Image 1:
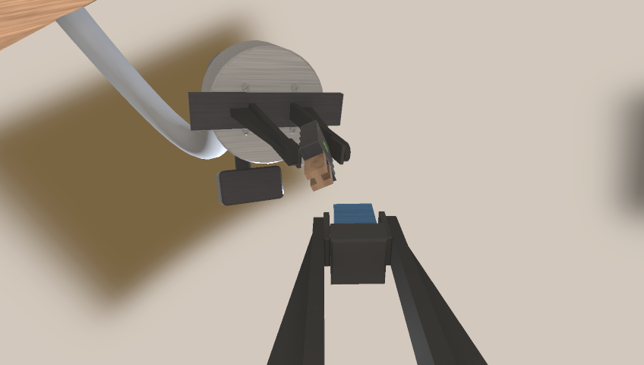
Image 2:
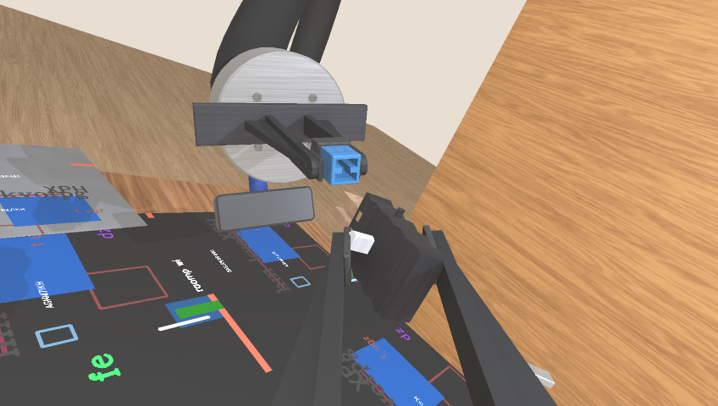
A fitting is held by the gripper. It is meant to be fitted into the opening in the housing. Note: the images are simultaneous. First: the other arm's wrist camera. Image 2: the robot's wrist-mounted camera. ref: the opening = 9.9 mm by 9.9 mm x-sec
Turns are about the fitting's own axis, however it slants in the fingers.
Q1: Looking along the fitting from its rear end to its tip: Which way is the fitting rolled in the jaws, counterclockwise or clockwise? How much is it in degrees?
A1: clockwise, 29°
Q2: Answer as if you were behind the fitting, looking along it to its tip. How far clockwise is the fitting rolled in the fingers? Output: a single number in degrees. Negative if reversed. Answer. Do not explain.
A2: 29
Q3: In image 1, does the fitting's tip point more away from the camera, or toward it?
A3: toward
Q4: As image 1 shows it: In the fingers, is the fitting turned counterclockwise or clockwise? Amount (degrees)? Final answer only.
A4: counterclockwise, 29°
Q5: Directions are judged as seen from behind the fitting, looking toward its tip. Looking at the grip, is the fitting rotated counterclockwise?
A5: no
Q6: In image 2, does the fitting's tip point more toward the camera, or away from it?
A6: away
